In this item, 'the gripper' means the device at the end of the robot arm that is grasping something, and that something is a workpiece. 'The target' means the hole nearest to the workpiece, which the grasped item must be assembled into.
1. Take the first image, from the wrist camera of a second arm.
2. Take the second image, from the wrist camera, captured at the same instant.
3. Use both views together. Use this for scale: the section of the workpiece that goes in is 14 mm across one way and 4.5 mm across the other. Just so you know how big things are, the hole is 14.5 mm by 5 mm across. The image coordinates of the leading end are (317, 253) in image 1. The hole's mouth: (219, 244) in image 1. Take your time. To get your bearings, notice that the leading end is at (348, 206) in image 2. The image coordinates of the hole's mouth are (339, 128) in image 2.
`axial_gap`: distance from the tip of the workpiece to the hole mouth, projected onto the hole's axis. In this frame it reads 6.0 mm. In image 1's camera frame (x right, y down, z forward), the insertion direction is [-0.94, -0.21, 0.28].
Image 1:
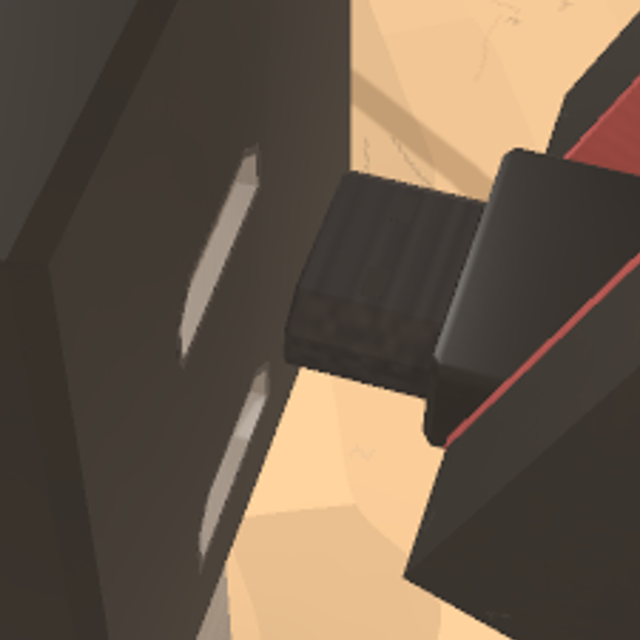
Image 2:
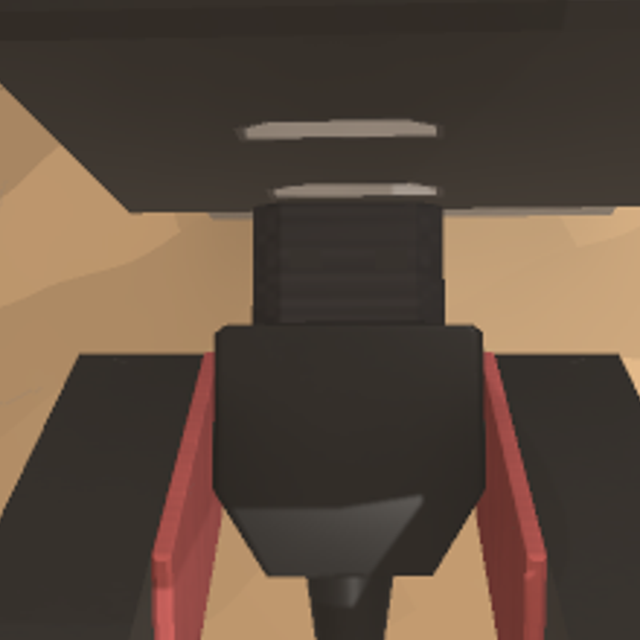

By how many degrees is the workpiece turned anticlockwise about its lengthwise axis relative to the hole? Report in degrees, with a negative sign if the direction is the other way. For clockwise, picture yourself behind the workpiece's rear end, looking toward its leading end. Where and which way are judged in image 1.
-3

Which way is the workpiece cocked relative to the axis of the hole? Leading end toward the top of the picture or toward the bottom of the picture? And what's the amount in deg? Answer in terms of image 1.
1° up

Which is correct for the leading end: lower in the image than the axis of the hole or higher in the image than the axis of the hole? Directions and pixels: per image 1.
Higher

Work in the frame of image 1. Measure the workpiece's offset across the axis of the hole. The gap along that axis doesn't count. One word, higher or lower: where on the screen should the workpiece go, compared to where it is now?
lower
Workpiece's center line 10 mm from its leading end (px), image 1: (480, 293)
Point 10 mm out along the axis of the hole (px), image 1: (379, 280)
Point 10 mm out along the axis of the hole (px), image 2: (339, 260)
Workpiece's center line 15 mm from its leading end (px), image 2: (349, 411)
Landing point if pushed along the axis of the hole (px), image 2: (347, 127)
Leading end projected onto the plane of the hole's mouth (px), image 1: (222, 231)
